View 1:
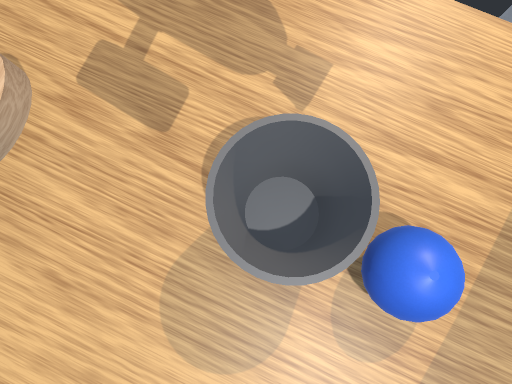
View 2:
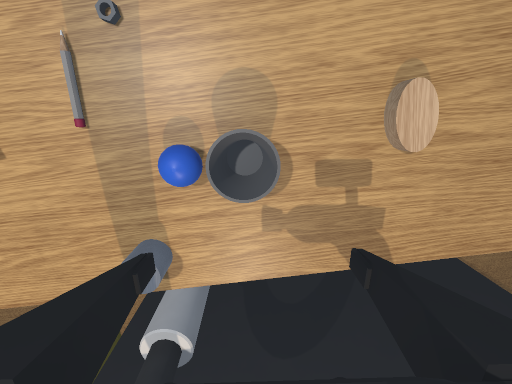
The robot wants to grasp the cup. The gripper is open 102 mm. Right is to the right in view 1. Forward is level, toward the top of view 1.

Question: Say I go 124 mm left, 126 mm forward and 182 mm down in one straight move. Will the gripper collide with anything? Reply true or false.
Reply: false
